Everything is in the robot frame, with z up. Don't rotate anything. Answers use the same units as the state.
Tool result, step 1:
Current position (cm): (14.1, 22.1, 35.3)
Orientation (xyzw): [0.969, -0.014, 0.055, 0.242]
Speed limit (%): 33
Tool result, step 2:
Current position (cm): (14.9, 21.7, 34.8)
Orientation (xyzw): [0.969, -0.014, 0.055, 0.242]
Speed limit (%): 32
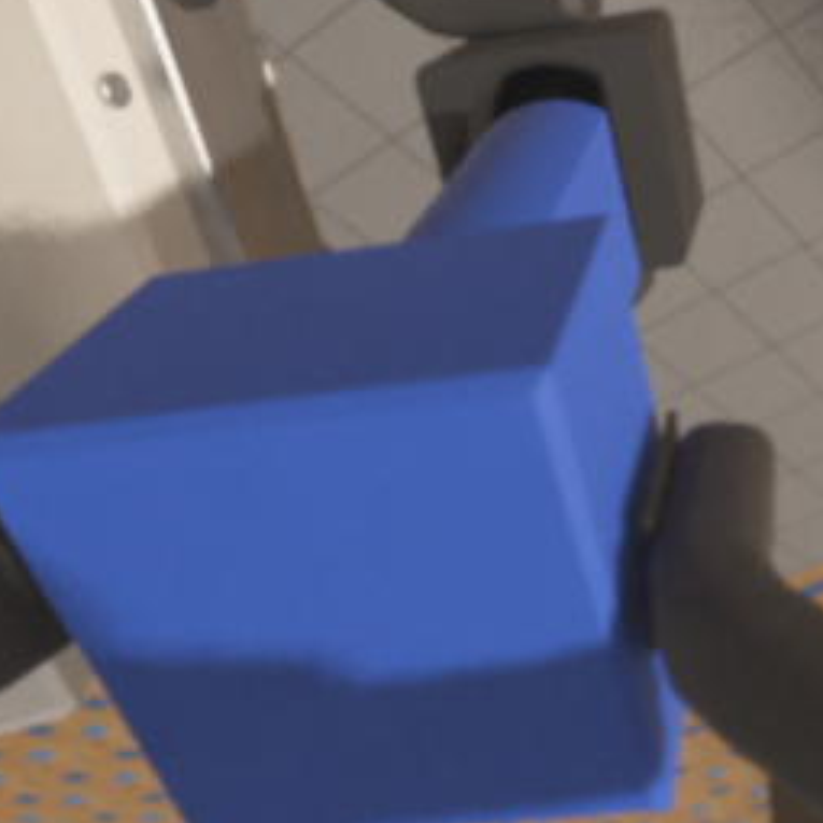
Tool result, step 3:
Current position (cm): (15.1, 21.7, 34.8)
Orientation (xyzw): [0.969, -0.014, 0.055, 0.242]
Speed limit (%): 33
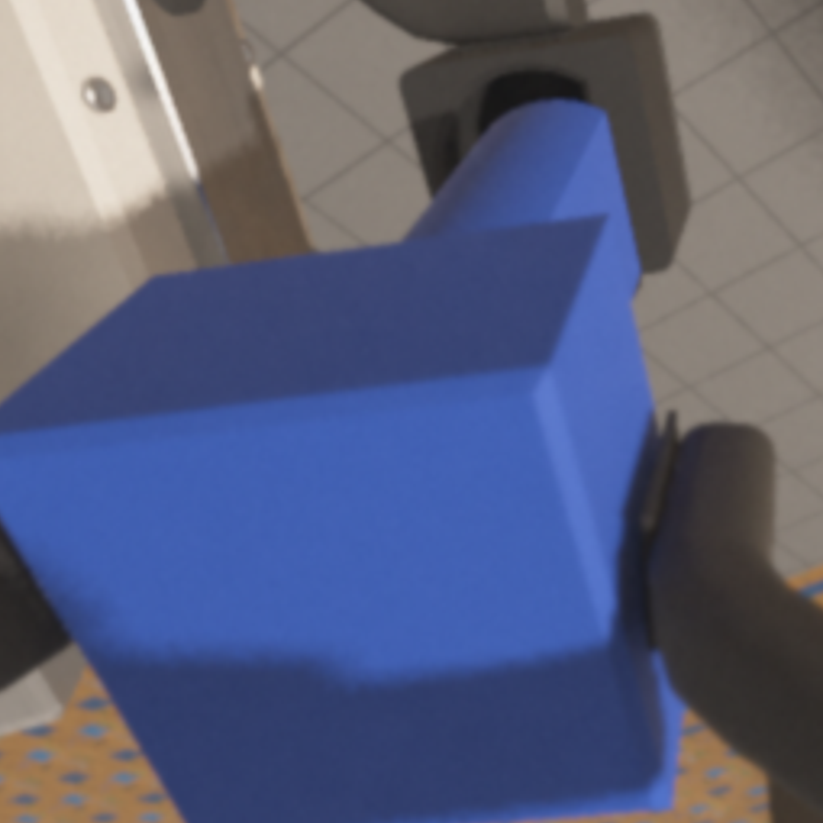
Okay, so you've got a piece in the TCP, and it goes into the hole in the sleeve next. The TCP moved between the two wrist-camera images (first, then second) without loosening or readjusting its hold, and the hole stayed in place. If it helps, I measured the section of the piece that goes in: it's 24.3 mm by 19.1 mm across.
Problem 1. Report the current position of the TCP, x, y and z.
(15.1, 21.7, 34.8)

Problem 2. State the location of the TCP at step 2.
(14.9, 21.7, 34.8)

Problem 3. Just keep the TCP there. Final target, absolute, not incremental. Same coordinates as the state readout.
(15.1, 21.7, 34.8)

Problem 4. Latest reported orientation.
[0.969, -0.014, 0.055, 0.242]
